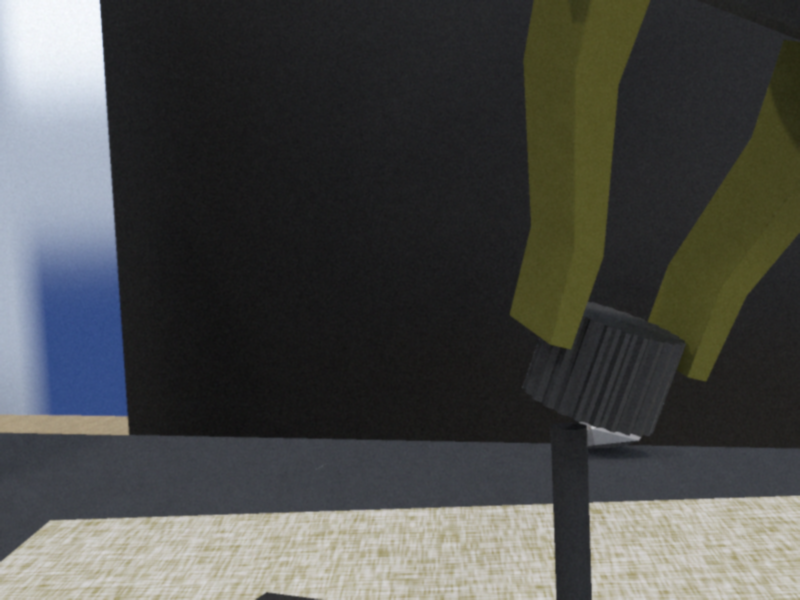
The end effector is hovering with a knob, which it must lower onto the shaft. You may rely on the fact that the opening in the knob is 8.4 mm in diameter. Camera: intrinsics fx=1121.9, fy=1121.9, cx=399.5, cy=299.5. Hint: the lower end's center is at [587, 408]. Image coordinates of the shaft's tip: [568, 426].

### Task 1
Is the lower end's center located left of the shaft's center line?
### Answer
No
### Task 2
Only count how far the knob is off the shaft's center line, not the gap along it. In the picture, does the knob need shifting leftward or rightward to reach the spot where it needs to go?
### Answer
It needs shifting leftward.
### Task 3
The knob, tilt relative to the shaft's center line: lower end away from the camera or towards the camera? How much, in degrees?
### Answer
2° away
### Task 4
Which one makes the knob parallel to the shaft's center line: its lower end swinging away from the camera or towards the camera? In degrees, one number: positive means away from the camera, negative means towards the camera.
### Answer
-2
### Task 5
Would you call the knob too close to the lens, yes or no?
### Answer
Yes
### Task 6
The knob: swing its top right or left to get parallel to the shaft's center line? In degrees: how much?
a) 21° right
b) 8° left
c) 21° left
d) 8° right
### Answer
c
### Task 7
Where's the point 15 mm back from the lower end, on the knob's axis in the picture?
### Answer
[610, 343]
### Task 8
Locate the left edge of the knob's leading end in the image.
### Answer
[527, 387]
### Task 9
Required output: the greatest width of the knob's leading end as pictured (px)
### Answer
127
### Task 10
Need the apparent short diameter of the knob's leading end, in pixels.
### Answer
27
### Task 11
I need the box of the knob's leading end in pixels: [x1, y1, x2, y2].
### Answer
[527, 383, 647, 434]
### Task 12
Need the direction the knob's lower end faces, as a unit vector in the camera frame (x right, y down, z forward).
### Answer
[-0.30, 0.94, 0.18]
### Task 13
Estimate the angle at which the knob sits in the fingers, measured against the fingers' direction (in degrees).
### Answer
0
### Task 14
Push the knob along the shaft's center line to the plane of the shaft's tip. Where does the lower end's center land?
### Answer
[588, 432]
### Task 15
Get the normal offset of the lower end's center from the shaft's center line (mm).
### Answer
7.8
